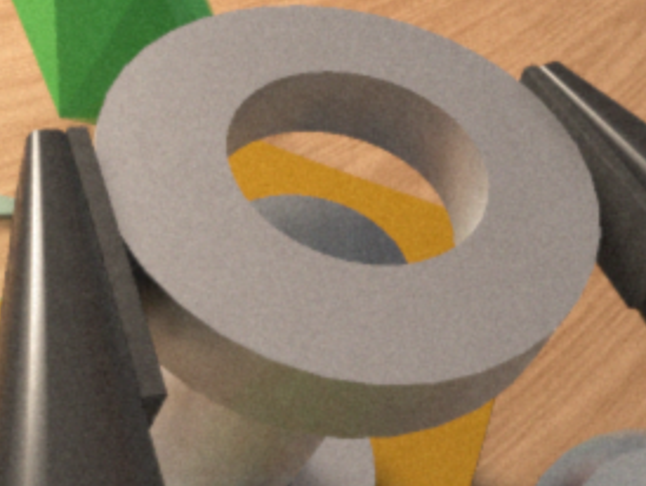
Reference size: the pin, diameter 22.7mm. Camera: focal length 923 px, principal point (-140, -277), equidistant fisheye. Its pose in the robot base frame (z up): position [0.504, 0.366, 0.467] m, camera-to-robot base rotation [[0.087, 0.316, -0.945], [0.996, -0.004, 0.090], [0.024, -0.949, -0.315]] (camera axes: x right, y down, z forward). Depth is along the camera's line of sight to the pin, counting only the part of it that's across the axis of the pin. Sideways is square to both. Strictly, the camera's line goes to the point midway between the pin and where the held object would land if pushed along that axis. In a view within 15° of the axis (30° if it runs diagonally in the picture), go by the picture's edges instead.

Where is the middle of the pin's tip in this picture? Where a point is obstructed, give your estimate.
(308, 275)
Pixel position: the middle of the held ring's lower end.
(332, 220)
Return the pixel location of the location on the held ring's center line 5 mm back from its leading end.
(350, 182)
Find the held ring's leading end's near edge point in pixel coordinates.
(228, 411)
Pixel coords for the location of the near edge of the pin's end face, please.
(265, 355)
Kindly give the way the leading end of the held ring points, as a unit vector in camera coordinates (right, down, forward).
[-0.02, 0.95, 0.31]
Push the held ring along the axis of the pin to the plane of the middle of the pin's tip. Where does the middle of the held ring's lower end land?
(305, 275)
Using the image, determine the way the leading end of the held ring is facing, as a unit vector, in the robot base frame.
[0.00, 0.00, -1.00]
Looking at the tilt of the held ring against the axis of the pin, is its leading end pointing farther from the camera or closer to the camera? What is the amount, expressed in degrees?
0°
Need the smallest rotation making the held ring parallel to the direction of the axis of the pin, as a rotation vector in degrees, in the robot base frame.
[0, 0, 0]
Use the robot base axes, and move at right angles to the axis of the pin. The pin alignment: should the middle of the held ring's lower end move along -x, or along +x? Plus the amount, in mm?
0 mm
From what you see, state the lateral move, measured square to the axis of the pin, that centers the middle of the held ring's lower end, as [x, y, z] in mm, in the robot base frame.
[0.0, 0.4, 0.0]
